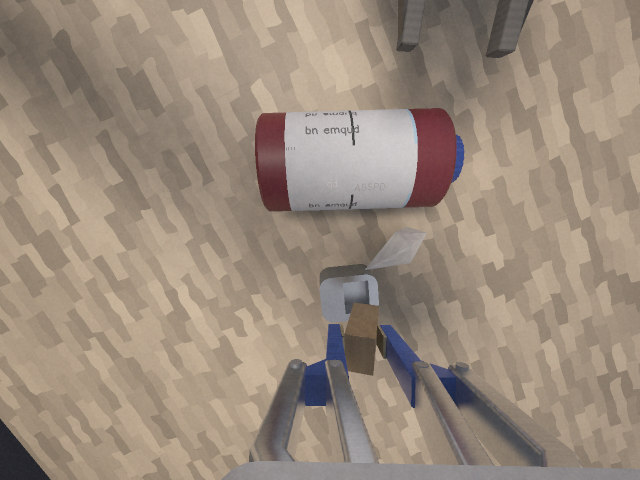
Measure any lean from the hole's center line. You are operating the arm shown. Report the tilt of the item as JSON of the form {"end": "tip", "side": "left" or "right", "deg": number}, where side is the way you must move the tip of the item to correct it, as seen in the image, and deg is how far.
{"end": "tip", "side": "left", "deg": 16}
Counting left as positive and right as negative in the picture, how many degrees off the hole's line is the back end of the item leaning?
16°
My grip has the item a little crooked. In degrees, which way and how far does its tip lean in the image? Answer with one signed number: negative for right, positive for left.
-16°
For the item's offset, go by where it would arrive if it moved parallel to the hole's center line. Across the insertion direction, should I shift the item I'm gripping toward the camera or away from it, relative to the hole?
I should shift it away from the camera.
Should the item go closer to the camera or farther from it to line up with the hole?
Farther
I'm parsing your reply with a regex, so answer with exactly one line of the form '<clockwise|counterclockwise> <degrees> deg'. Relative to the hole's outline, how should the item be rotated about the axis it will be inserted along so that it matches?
counterclockwise 7 deg
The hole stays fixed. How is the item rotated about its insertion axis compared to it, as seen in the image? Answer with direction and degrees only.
clockwise 7 degrees
